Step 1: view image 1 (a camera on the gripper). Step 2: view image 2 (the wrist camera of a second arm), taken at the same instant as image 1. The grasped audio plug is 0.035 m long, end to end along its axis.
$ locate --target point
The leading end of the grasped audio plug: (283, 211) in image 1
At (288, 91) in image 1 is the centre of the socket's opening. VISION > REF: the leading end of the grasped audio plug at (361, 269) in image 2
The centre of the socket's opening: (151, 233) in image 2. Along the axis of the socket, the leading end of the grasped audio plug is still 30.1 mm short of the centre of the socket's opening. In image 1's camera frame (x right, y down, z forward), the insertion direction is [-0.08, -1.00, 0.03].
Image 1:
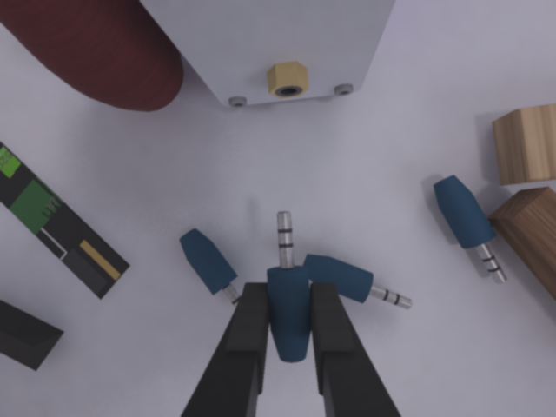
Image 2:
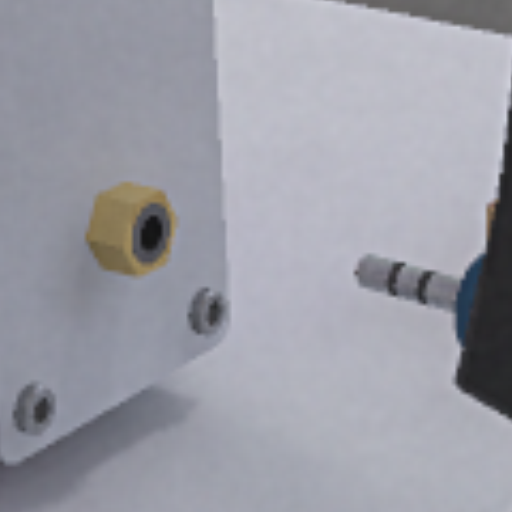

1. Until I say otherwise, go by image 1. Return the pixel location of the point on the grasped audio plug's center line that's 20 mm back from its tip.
(288, 293)

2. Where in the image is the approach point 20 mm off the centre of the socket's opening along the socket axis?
(295, 170)

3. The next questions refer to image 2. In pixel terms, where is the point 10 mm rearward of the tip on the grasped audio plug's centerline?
(445, 292)

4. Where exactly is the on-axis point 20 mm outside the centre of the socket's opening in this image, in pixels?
(299, 268)

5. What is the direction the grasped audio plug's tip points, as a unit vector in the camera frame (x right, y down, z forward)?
[-0.74, -0.09, 0.67]

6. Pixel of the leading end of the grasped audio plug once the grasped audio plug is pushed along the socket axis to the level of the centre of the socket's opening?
(130, 216)

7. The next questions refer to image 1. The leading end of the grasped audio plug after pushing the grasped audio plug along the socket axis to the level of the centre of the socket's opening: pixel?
(273, 88)

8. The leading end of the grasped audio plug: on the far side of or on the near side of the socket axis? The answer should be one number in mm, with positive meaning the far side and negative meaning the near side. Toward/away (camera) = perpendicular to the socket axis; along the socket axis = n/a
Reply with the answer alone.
-3

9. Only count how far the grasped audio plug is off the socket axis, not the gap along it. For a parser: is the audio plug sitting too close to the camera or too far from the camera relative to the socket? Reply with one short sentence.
It is too close to the camera.

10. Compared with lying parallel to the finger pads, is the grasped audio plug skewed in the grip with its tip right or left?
left

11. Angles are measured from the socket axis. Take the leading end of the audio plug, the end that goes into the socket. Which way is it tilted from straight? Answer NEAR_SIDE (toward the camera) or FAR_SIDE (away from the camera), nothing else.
NEAR_SIDE

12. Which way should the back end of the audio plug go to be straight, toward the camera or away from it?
Toward the camera, by 2°.

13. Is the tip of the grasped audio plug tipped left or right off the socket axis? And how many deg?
1° right

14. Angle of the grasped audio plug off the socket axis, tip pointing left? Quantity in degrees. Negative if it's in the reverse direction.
-1
